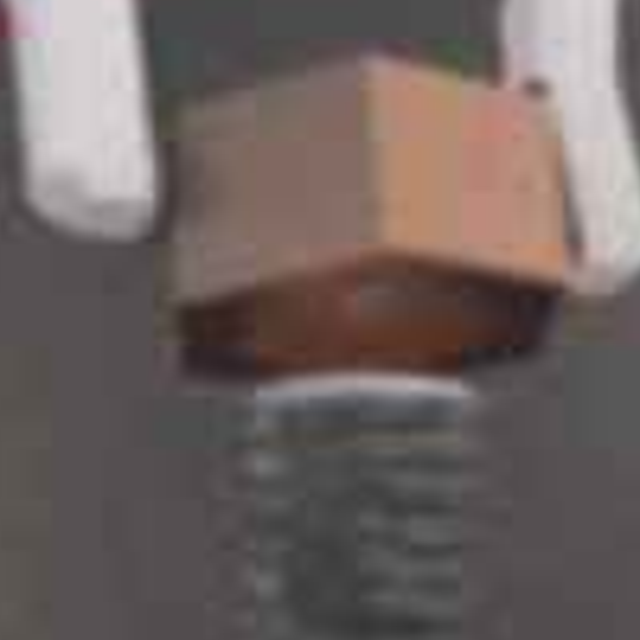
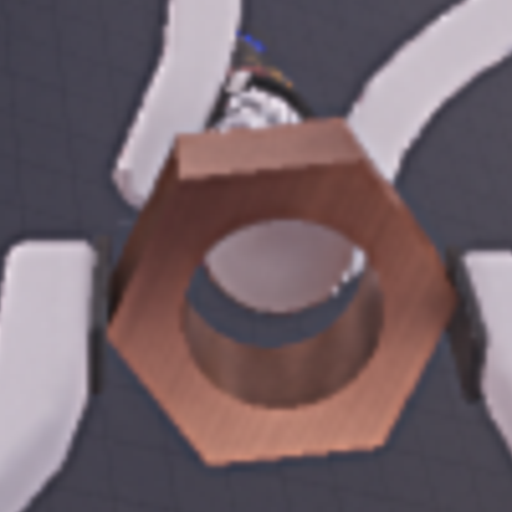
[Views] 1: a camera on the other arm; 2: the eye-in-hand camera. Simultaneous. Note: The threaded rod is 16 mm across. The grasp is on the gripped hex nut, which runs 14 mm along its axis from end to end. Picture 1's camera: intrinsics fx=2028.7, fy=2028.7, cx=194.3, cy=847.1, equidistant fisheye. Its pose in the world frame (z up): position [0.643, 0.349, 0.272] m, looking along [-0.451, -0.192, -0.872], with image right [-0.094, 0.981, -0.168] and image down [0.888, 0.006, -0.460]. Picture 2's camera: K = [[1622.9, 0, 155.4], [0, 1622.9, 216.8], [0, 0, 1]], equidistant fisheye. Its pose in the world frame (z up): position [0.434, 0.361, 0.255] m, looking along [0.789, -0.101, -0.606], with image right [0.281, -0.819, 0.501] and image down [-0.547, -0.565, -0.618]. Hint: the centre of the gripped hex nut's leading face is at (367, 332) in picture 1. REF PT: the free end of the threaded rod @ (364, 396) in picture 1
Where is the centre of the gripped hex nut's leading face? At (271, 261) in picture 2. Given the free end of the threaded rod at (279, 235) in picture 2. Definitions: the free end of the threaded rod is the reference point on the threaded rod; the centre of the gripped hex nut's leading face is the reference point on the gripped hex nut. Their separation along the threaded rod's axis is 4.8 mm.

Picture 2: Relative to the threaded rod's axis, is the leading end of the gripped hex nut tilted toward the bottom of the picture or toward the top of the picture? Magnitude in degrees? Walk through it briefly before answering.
Leading end at (271, 261)
10 mm back along its center line: (280, 301)
If it were straight, that would be at (280, 285)
The difference has a component of 16.0 px toward the bottom of the picture
At about 11.54 px/mm, that's 16.0 / 11.54 = 1.4 mm
Its tail end leans asin(1.4 / 10) = 8° that way, so its leading end points toward the top of the picture
=> 8° up
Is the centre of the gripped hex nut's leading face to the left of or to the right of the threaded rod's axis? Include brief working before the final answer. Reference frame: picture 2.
Leading end at (271, 261), threaded rod at (279, 235)
Gap along the axis ≈ 4.8 mm
Pushed straight on, it lands at (268, 251)
Its miss has a component of 11.4 px left
Scale that way ≈ 10.69 px/mm
Offset = 11.4 / 10.69 = 1.1 mm
=> left
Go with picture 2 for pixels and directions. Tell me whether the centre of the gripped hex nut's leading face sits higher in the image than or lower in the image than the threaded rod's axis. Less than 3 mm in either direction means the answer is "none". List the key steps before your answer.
Leading end at (271, 261), threaded rod at (279, 235)
Gap along the axis ≈ 4.8 mm
Pushed straight on, it lands at (268, 251)
Its miss has a component of 15.3 px toward the bottom of the picture
Scale that way ≈ 10.53 px/mm
Offset = 15.3 / 10.53 = 1.5 mm
=> none
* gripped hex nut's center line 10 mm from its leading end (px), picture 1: (355, 197)
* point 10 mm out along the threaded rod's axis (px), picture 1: (363, 251)
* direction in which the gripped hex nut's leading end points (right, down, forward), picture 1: [0.06, 0.99, -0.09]
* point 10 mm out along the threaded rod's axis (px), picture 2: (288, 257)
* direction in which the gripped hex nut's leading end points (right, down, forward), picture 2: [-0.01, -0.31, 0.95]
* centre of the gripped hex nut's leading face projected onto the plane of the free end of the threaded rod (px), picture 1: (368, 401)
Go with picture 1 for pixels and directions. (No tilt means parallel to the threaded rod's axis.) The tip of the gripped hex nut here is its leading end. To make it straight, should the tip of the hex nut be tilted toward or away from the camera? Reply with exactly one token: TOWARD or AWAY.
AWAY
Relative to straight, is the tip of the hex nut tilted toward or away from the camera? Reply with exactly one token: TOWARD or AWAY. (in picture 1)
TOWARD
